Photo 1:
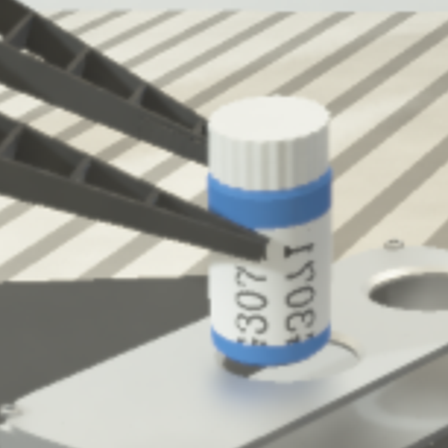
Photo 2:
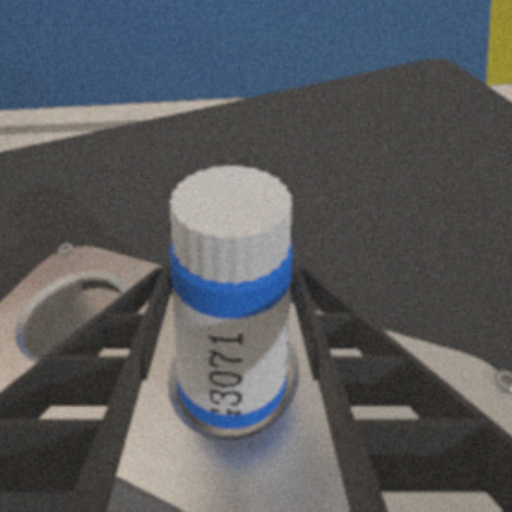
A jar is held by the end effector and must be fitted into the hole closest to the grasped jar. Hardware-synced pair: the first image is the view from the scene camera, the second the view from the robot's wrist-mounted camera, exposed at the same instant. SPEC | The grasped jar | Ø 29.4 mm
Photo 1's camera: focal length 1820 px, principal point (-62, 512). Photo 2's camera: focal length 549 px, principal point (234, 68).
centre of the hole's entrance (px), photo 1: (289, 353)
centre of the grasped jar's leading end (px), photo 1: (270, 342)
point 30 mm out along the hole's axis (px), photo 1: (287, 238)
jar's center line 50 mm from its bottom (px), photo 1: (269, 155)
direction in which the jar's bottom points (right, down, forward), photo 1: [0.11, 0.83, 0.55]
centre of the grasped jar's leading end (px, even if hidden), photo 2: (231, 380)
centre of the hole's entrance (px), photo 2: (233, 371)
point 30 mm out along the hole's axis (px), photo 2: (217, 293)
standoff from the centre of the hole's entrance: 2.8 mm
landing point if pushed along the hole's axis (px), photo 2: (233, 387)
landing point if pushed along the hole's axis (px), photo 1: (271, 352)
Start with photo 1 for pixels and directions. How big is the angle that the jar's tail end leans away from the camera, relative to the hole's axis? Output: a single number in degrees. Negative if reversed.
-8.1
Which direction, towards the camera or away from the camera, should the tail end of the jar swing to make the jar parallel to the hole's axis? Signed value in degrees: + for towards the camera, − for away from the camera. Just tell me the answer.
-8.1
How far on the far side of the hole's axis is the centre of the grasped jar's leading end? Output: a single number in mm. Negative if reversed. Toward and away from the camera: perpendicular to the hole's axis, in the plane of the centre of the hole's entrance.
1.1
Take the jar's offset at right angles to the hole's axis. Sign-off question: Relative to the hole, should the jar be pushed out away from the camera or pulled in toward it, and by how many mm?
In toward the camera, 1.1 mm
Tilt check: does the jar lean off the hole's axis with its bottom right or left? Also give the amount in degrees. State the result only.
left, 0.7°
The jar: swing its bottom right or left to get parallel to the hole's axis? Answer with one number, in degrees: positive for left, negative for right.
-0.7
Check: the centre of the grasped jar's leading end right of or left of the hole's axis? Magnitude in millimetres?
left, 4.6 mm
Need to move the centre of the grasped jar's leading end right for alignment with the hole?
yes
